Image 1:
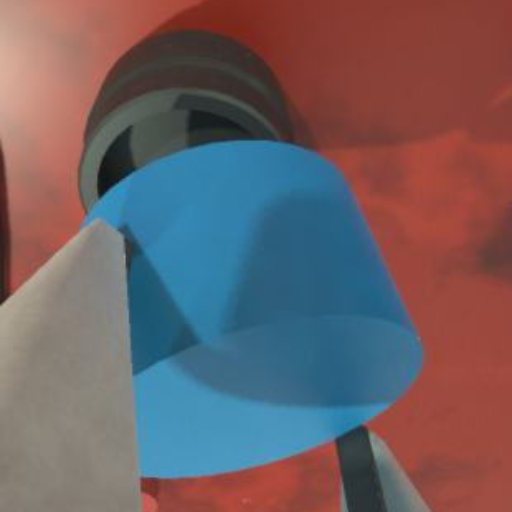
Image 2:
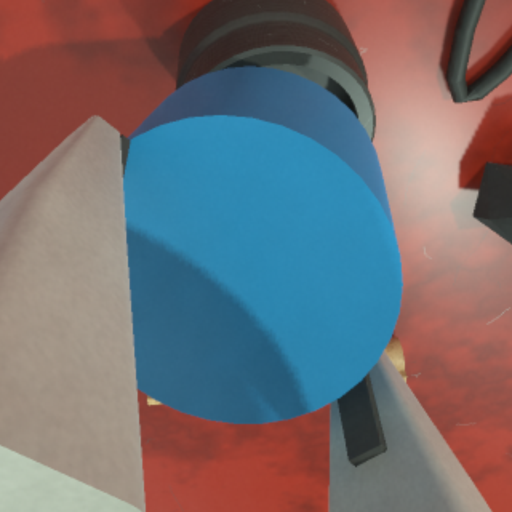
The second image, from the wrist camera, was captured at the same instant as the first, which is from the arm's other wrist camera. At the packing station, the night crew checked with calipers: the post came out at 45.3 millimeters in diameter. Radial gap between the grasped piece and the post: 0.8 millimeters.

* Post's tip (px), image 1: x=188, y=190
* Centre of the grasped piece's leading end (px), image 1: x=220, y=240
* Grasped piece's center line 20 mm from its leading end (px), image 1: x=244, y=338
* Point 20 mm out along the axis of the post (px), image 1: x=183, y=249
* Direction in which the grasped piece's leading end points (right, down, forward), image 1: [-0.24, -0.71, 0.66]
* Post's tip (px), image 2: x=278, y=135
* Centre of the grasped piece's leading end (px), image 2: x=254, y=190
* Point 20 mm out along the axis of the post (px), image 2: x=288, y=195
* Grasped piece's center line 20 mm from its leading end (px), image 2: x=239, y=239
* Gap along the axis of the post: 17.9 mm
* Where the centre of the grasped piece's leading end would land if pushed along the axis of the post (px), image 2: x=249, y=136
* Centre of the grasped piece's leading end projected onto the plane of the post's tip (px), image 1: x=220, y=189
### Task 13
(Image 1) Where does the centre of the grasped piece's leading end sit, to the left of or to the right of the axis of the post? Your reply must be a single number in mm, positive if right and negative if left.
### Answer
6.7
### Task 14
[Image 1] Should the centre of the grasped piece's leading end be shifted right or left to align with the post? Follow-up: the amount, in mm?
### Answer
6.7 mm left
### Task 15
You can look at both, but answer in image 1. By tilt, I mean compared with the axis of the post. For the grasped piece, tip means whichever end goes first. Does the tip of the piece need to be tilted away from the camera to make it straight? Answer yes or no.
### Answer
yes
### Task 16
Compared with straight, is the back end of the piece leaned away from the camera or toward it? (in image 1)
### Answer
Away from the camera
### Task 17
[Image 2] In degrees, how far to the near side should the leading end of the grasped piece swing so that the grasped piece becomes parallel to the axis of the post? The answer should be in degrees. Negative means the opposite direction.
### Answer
18
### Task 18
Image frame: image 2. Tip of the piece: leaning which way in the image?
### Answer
Right
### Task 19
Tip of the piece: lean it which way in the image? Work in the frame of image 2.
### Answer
Left
